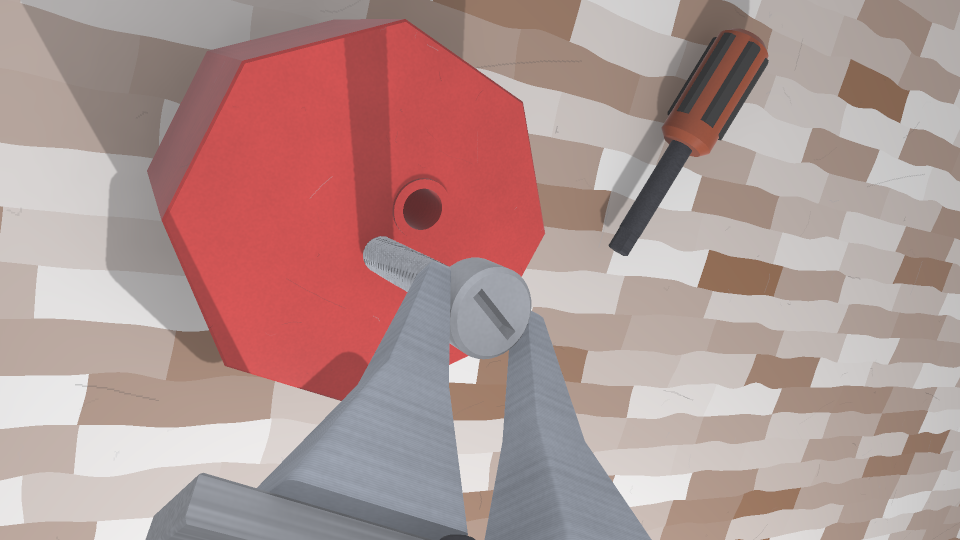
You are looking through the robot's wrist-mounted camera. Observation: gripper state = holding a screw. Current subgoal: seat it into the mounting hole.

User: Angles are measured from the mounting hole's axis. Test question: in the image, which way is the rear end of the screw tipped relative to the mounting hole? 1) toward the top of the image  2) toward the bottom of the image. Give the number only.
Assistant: 1
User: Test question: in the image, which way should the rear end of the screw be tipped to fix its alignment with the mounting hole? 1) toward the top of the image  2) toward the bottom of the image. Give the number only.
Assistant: 2
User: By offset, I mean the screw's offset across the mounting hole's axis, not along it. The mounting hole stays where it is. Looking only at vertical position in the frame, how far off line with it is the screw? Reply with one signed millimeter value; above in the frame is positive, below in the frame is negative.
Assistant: -11 mm
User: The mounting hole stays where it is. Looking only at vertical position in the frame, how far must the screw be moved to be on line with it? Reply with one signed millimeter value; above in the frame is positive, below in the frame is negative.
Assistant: +11 mm
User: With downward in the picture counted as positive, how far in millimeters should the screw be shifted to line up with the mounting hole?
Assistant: -11 mm
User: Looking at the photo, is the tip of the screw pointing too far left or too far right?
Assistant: It's pointing too far left.
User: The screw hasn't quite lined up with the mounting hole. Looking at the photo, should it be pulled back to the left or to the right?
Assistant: It should be pulled back to the right.
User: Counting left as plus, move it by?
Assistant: -13 mm
